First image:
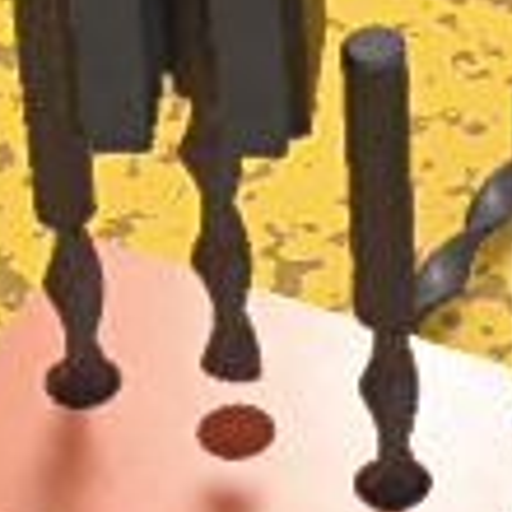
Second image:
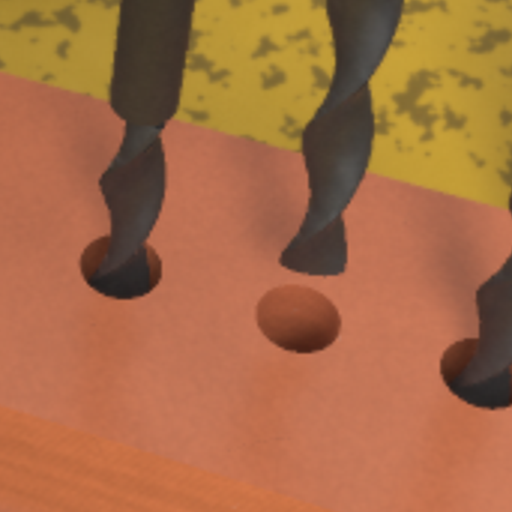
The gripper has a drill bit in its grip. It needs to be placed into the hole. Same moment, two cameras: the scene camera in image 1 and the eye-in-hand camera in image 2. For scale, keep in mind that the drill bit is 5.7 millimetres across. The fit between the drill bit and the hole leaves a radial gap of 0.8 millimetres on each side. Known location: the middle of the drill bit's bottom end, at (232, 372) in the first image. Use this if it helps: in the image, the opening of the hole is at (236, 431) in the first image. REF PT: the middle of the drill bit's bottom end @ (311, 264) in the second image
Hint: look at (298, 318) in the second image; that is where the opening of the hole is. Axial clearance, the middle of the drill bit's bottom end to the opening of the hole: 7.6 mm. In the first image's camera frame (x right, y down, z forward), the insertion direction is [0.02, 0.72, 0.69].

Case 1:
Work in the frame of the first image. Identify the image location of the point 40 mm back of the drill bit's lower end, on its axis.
(201, 70)

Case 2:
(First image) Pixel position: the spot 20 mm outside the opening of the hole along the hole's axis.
(224, 272)

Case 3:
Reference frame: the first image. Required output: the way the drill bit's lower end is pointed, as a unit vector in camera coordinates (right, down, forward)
[0.03, 0.65, 0.76]

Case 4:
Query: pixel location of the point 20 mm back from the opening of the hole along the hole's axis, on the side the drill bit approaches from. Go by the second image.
(336, 166)

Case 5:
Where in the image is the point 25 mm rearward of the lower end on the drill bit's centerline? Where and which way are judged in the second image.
(358, 33)

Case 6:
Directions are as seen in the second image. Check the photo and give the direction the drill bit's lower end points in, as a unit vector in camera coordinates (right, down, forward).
[0.00, 0.77, 0.64]

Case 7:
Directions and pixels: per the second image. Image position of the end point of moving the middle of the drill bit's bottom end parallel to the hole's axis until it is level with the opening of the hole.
(298, 318)

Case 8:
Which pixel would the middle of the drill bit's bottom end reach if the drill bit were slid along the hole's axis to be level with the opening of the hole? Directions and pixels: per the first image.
(236, 431)

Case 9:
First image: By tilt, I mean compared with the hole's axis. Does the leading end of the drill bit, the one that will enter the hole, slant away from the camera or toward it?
away

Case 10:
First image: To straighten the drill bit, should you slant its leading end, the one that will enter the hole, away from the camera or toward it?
toward

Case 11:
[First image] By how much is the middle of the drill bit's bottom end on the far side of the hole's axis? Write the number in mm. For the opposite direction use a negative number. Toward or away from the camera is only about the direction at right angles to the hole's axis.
0.0

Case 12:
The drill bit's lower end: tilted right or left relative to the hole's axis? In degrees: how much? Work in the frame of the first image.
right, 1°

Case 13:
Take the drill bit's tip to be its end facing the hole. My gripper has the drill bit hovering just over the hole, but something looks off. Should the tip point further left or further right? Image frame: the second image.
Further left.

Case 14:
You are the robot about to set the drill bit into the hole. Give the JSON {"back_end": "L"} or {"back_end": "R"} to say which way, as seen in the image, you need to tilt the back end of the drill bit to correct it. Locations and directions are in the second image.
{"back_end": "R"}

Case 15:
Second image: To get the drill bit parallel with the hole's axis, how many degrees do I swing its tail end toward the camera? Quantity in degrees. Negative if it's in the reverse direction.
6
